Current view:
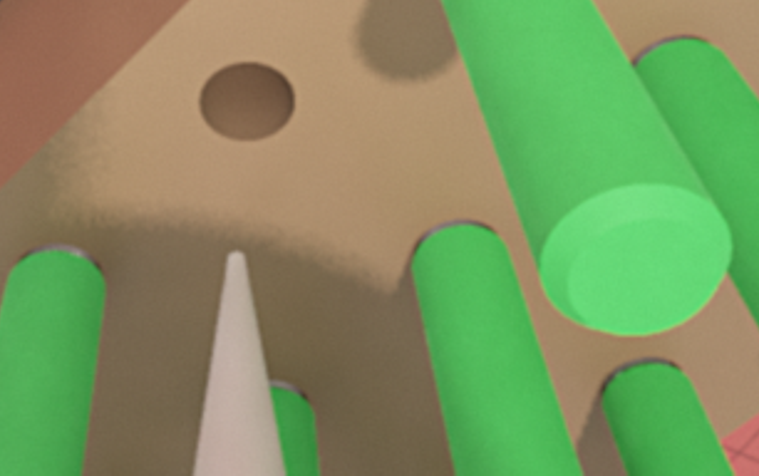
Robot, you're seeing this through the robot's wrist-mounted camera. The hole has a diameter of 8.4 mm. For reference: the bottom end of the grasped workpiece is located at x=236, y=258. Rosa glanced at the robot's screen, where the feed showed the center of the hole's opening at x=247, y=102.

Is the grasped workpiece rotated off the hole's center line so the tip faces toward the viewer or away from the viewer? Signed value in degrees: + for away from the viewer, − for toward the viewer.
0
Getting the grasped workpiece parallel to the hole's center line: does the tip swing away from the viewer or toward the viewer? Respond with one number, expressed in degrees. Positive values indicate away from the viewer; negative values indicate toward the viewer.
0
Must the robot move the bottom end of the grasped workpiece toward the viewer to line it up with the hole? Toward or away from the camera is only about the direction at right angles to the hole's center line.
Yes
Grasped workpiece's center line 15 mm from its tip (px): x=238, y=421
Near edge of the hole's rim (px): x=246, y=61
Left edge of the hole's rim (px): x=198, y=103
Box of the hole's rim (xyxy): [199, 61, 295, 141]
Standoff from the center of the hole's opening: 0.002 m
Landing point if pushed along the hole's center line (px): x=236, y=237
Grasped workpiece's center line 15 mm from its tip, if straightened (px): x=238, y=421
